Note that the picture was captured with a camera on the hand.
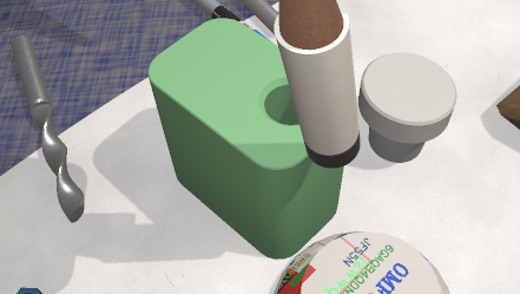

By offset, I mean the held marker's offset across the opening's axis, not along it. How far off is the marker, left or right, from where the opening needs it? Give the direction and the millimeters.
13 mm right
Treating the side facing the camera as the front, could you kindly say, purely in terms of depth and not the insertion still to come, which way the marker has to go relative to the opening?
Toward the back
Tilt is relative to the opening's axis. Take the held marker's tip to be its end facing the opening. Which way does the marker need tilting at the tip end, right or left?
Left
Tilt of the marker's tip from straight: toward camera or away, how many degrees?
Away, 8.1°
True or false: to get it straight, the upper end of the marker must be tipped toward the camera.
False
